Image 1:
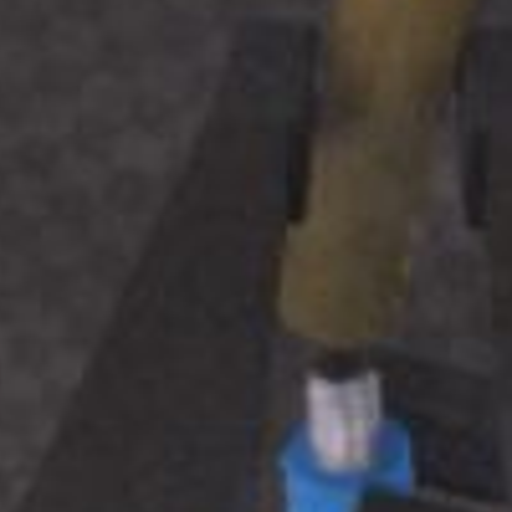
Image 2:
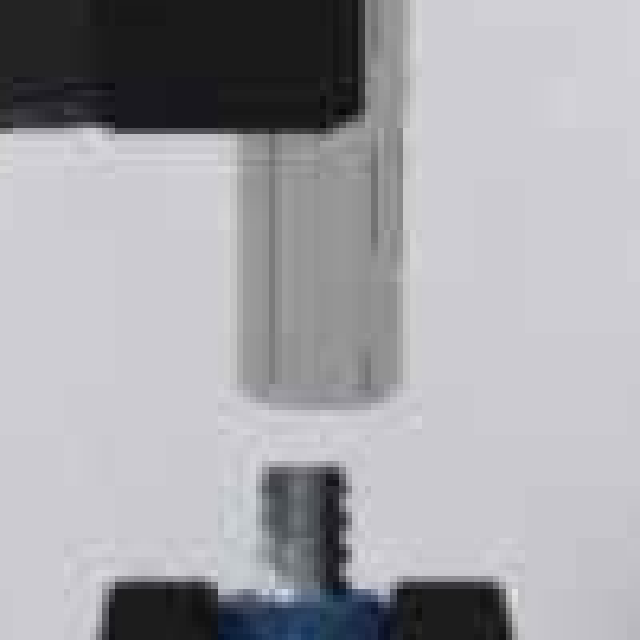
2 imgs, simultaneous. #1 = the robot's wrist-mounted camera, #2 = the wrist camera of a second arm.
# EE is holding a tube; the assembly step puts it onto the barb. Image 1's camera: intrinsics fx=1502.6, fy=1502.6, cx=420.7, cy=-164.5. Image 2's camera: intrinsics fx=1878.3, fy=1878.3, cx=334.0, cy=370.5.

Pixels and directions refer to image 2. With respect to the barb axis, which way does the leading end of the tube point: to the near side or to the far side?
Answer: far side
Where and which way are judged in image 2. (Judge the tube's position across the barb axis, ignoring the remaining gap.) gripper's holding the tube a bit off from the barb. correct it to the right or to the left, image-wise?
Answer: to the left
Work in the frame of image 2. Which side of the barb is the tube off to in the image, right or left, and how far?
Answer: Right, 1.6 mm
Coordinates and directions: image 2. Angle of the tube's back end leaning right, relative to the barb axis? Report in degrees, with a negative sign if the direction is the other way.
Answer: +1
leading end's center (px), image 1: (335, 308)
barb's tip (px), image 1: (340, 364)
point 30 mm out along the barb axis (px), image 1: (323, 152)
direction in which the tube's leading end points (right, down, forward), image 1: [-0.21, 0.93, 0.30]
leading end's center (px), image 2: (319, 389)
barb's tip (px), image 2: (303, 464)
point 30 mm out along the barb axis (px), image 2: (300, 149)
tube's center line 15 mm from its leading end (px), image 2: (320, 234)
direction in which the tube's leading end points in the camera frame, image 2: [-0.01, 0.97, 0.26]
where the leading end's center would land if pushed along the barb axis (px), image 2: (320, 463)
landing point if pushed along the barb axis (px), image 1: (339, 356)
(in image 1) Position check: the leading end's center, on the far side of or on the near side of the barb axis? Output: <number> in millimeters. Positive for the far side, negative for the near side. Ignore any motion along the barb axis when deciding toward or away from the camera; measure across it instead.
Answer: +1.7
